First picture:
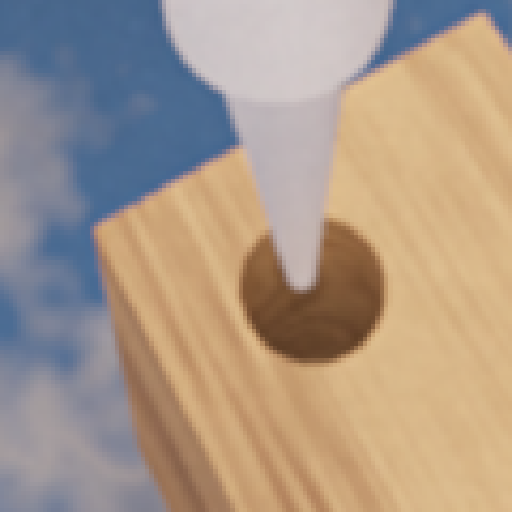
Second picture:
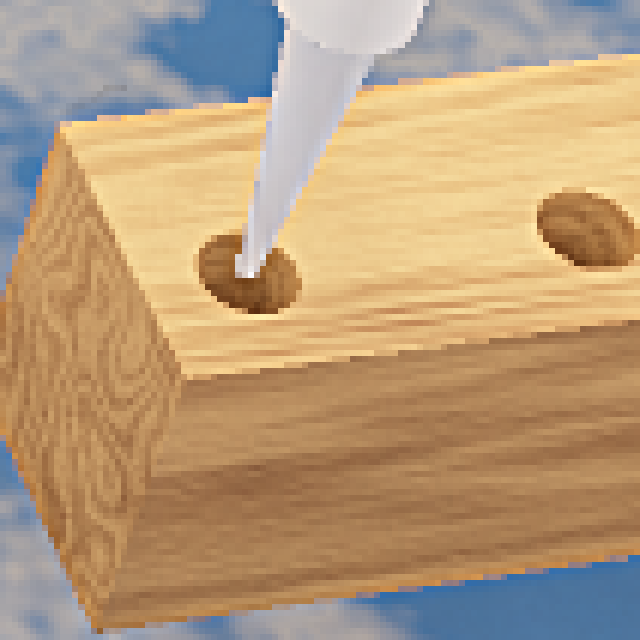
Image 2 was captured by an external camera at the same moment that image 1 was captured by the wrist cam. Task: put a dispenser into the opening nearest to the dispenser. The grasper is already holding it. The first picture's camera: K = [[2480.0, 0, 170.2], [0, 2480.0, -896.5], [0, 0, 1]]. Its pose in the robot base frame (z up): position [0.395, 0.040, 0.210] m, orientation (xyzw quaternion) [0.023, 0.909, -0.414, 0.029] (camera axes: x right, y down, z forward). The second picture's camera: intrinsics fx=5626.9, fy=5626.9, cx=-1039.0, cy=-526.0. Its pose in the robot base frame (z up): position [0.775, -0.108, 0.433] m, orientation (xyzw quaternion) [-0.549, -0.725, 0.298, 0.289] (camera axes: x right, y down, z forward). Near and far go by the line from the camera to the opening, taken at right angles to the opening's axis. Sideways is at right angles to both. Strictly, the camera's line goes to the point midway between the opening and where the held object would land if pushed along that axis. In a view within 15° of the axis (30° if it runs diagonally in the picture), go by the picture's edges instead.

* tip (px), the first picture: [301, 275]
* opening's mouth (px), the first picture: [312, 288]
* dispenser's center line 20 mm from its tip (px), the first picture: [288, 133]
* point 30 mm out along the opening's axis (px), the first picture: [295, 68]
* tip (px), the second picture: [246, 269]
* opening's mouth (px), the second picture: [248, 273]
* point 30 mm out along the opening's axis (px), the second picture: [327, 57]
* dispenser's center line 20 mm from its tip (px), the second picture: [299, 127]
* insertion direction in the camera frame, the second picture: [-0.09, 0.75, 0.65]
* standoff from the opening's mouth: 1.2 mm
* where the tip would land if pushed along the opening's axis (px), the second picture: [243, 278]
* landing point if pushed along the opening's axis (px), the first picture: [301, 283]
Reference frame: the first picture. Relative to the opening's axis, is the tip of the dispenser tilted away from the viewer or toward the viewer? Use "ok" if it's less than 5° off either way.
ok
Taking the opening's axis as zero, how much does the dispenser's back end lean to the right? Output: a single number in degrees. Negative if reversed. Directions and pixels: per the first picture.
0
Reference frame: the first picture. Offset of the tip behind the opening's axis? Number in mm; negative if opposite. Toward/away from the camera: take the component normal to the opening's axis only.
0.4
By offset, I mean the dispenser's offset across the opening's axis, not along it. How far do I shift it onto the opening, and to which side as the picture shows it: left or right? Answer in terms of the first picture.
0.7 mm to the right
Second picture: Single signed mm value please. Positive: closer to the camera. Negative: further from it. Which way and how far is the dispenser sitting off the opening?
0.8
